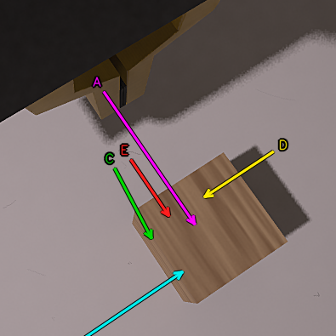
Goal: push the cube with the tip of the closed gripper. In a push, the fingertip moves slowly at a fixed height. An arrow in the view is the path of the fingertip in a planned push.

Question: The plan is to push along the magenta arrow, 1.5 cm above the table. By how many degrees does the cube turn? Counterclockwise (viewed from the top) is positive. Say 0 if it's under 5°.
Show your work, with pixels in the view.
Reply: The push goes from [104, 92] to [194, 223].
In the view, it goes mostly down.
The center of mass is at [202, 231].
The push's line passes through the center of mass.
Pushing down, through the center of mass, slides it with almost no turn.
Answer: 0
